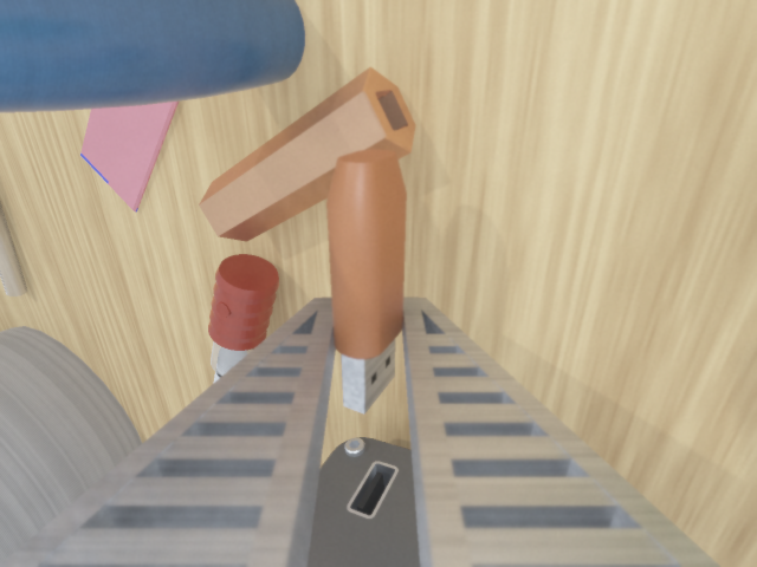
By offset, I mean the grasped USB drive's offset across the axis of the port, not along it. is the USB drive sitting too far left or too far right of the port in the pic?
too far right
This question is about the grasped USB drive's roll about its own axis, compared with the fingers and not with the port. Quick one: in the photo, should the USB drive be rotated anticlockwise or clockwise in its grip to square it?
It should be rotated anticlockwise in its grip.
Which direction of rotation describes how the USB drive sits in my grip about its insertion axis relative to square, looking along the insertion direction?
Clockwise
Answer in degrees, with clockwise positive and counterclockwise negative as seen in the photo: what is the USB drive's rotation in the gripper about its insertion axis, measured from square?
+28°
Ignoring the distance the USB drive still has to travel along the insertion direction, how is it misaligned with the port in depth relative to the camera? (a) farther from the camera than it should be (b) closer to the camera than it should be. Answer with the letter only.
b
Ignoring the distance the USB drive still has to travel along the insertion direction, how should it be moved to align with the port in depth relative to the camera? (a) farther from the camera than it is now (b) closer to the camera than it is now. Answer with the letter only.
a
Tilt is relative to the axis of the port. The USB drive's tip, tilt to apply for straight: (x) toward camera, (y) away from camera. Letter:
x
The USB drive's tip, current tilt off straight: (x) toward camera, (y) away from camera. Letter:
y
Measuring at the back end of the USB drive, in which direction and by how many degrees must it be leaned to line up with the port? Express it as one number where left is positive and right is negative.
+5°
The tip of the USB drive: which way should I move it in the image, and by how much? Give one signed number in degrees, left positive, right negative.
-5°
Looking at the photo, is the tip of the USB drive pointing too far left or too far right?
It's pointing too far left.
